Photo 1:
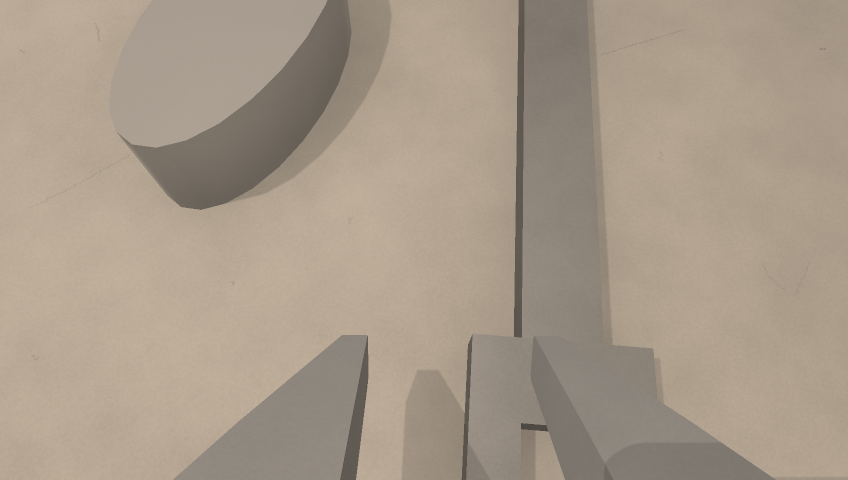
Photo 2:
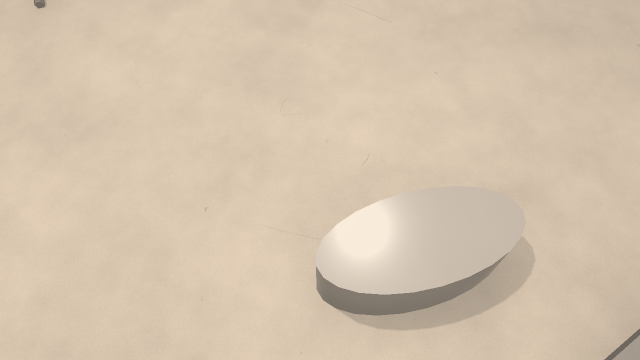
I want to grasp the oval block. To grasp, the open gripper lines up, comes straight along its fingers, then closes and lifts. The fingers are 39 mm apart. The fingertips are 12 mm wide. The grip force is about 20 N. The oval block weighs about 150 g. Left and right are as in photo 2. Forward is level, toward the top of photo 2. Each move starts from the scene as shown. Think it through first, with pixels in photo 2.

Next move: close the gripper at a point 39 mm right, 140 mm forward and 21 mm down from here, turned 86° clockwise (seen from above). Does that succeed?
Open fingertips: (379, 238) and (428, 193)
Their height above the table: 17 mm
Way in: a finger hits the oval block at (359, 210).
Answer: No

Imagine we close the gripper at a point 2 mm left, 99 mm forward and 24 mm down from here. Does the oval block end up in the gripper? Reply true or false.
Open fingertips: (307, 263) and (355, 321)
Their height above the table: 14 mm
Way in: clear.
The fingers overlap it by 12 mm from their tips.
They meet a corner or a slope.
That's too steep for friction to hold.
Answer: false
